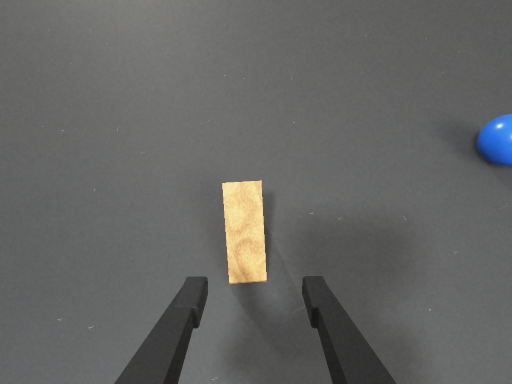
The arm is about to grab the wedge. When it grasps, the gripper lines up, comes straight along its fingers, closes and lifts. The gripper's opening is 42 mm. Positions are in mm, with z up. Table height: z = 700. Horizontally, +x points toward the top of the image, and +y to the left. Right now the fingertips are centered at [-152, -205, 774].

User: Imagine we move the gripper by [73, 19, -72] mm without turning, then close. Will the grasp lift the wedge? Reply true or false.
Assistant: false
